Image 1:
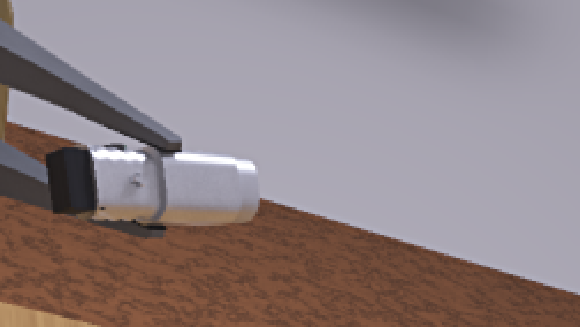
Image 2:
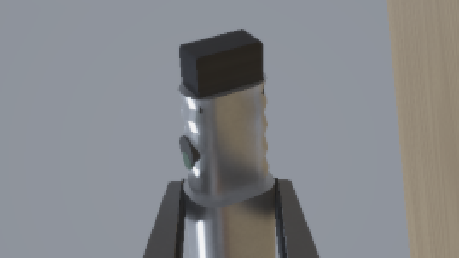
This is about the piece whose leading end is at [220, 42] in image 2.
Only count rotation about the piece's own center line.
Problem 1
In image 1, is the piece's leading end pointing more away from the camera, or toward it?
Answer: Toward
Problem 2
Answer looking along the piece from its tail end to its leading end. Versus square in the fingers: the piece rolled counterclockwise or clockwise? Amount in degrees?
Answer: Clockwise, 28°
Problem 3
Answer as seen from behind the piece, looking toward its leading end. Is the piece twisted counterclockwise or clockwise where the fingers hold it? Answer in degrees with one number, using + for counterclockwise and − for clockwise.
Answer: -28
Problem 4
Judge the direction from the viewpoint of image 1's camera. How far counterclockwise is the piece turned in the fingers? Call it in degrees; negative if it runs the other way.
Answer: 28
